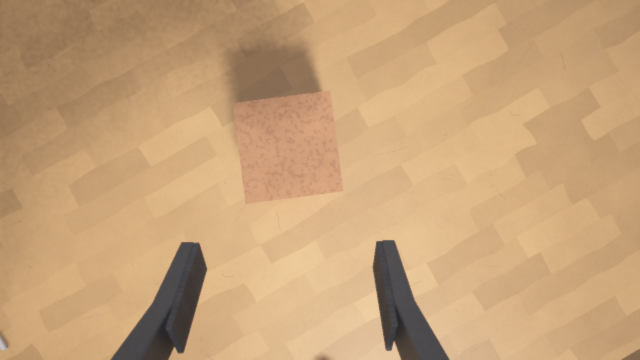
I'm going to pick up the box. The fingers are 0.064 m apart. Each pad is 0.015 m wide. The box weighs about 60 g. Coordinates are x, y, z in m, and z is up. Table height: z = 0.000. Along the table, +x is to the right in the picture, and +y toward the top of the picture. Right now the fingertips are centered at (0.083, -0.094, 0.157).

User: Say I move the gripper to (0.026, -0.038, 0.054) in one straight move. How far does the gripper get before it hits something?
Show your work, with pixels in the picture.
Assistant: Path of the gripper's tip: (289, 254) to (214, 142)
Height above the table: 0.157 m to 0.054 m
After 0.125 m, a finger hits the box at (271, 154).
Answer: About 0.125 m

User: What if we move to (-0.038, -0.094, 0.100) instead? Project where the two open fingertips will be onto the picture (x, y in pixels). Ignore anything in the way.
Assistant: (5, 236) and (127, 235)

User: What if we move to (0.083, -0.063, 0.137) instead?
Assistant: (218, 175) and (366, 174)
